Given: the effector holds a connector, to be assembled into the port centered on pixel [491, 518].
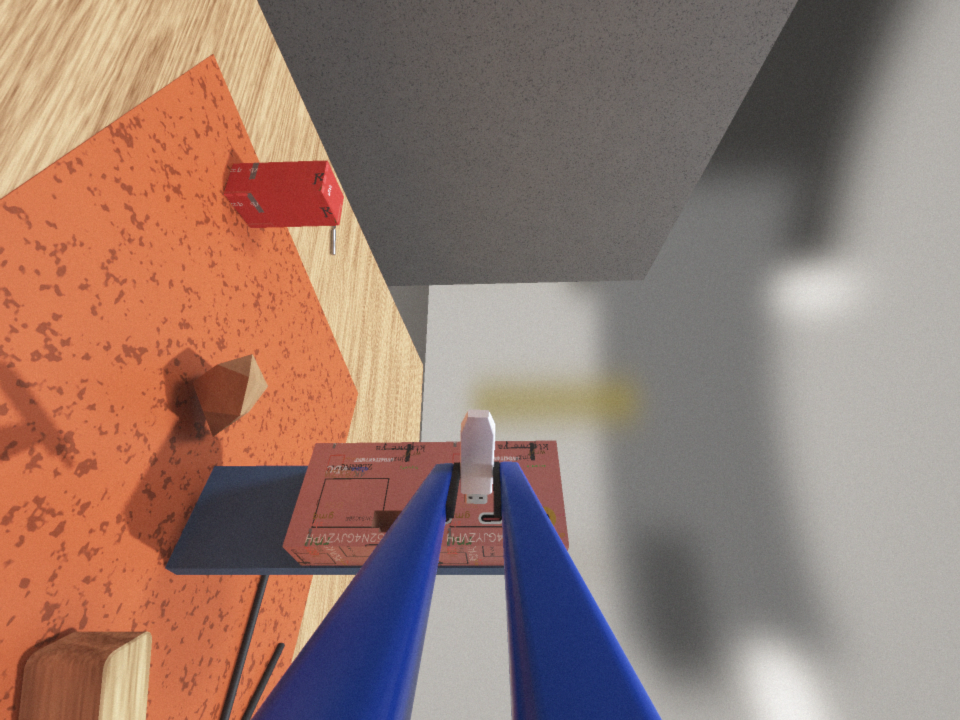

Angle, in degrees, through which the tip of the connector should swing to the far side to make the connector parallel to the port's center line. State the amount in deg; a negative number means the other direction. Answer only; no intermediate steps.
15

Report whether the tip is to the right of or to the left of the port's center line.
Left

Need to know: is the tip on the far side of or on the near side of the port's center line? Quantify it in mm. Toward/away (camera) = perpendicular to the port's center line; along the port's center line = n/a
6.5 mm to the near side

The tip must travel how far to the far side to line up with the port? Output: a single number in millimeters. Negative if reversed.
6.5

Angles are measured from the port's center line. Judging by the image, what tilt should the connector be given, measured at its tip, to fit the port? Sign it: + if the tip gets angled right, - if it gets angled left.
5°
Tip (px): (475,501)
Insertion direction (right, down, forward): [0.04, 0.68, 0.73]
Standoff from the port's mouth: 30.7 mm
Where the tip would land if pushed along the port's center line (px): (479,535)
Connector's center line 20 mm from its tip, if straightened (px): (472,473)
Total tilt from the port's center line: 16°
